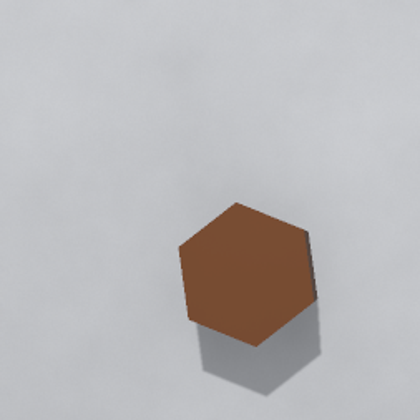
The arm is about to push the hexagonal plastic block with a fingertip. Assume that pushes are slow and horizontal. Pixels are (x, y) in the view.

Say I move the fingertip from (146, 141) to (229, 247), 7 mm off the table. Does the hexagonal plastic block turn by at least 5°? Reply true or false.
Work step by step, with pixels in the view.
In the view, it goes mostly down.
The center of mass is at (250, 274).
The push's line passes through the center of mass.
Pushing down, through the center of mass, slides it with almost no turn.
Answer: false
